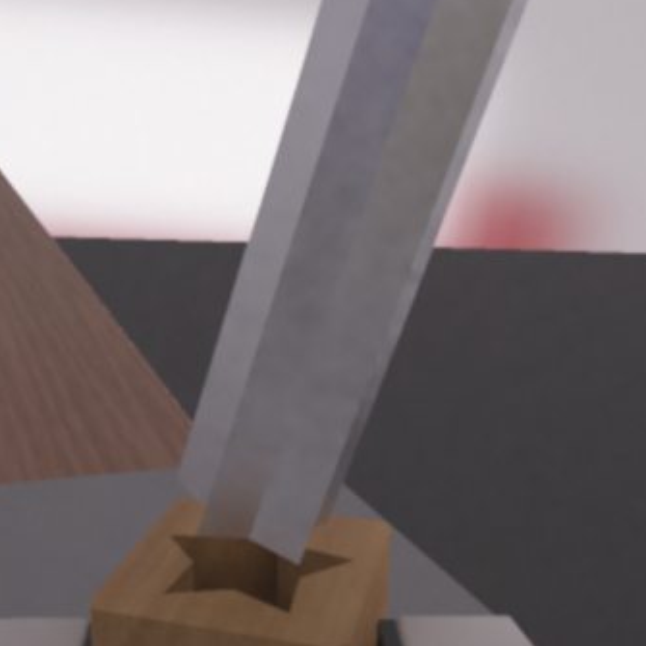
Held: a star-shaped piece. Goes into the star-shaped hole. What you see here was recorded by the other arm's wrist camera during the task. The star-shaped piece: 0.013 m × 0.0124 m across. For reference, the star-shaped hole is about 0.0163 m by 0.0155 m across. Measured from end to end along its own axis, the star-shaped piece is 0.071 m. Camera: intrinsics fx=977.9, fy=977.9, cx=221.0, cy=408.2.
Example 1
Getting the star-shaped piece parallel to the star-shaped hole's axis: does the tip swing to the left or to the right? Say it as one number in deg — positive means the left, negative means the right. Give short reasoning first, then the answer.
Tip at [250, 514]
30 mm back along its center line: [377, 148]
If it were straight, that would be at [249, 126]
The difference has a component of 125.8 px to the right
At about 14.47 px/mm, that's 125.8 / 14.47 = 8.7 mm
Its tail end leans asin(8.7 / 30) = 17° that way, so its tip points to the left
Answer: -17
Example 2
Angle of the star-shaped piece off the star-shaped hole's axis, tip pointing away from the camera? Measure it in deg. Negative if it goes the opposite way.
5
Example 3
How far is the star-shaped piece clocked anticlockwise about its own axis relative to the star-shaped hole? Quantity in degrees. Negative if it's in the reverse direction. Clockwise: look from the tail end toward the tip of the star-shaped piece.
15
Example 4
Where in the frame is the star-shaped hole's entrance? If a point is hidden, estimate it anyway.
[250, 561]
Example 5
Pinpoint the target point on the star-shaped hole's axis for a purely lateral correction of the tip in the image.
[250, 514]
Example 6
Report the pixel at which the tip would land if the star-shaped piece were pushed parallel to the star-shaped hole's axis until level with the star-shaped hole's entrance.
[251, 561]
